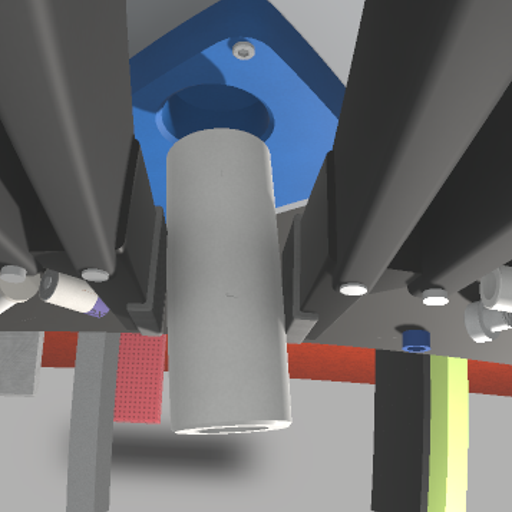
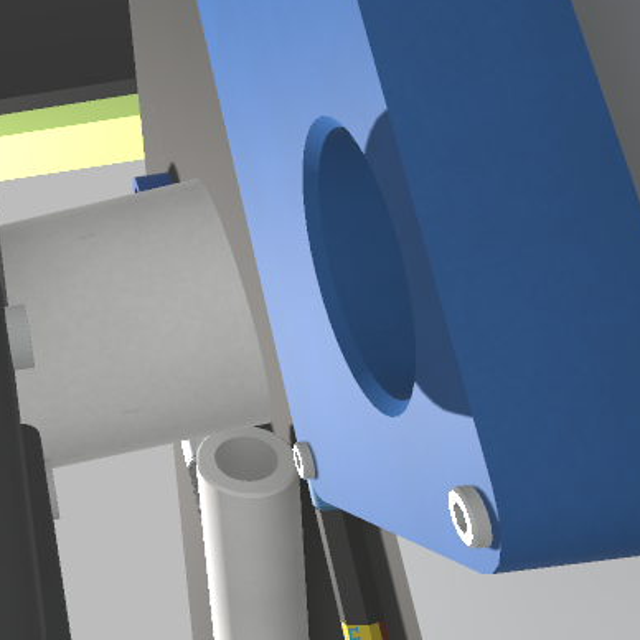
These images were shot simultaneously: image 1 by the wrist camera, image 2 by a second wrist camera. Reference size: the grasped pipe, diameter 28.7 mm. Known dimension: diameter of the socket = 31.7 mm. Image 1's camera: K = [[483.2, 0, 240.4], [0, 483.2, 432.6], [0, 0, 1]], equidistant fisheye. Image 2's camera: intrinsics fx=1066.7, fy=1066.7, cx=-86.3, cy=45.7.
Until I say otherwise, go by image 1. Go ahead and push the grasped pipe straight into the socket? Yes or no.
No. Tilt the grasped pipe's tail end 6 degrees to the left, pivoting on its tip. Move the grasped pipe 2 mm to the left. Then guide it straight in.
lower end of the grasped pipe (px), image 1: (218, 159)
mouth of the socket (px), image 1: (214, 123)
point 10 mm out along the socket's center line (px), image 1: (212, 148)
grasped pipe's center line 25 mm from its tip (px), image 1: (221, 236)
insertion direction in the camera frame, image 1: [0.05, -1.00, 0.06]
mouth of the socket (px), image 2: (352, 262)
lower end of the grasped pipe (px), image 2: (230, 297)
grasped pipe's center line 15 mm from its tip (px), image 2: (105, 325)
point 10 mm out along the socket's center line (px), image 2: (266, 274)
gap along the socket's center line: 15 mm
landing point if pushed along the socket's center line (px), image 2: (354, 279)
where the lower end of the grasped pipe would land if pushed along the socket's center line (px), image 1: (221, 121)

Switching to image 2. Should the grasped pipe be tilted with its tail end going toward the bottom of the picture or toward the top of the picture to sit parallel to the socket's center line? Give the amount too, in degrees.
4 degrees up

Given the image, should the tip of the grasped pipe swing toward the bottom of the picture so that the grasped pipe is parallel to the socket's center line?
yes
